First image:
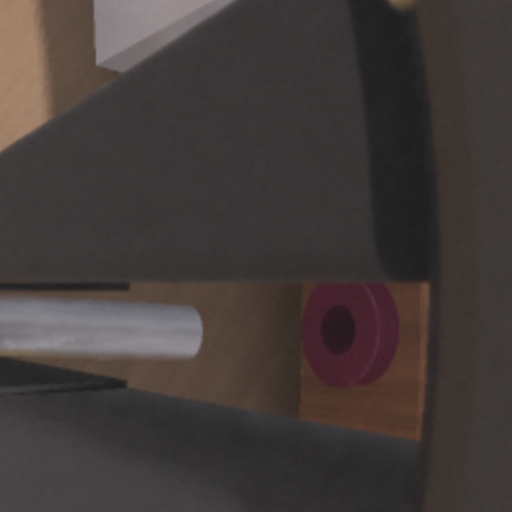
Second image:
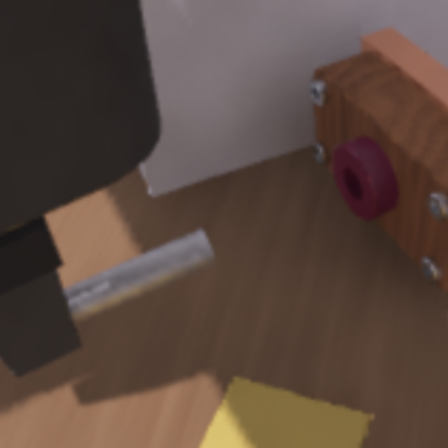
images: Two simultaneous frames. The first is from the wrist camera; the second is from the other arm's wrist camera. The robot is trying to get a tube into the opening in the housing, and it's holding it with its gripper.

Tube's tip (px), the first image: (185, 332)
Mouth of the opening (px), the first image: (338, 329)
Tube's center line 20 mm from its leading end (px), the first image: (83, 328)
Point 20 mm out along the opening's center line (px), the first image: (268, 331)
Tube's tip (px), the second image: (207, 246)
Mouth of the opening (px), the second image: (352, 183)
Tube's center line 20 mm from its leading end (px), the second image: (128, 281)
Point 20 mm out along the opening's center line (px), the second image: (281, 214)
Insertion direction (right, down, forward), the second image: [0.85, -0.41, 0.34]
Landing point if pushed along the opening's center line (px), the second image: (352, 183)
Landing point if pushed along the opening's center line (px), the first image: (338, 330)
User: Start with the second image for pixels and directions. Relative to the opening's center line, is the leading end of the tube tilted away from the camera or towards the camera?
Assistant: Towards
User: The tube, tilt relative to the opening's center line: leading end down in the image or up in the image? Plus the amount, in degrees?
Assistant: 1 deg down
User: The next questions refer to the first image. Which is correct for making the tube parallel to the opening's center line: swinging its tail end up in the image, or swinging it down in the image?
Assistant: Down
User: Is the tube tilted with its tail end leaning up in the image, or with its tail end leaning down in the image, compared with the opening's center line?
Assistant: Up
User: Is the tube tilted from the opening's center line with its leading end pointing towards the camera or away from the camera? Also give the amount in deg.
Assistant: 1 deg towards
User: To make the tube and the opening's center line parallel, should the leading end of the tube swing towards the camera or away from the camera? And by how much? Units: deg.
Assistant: 1 deg away
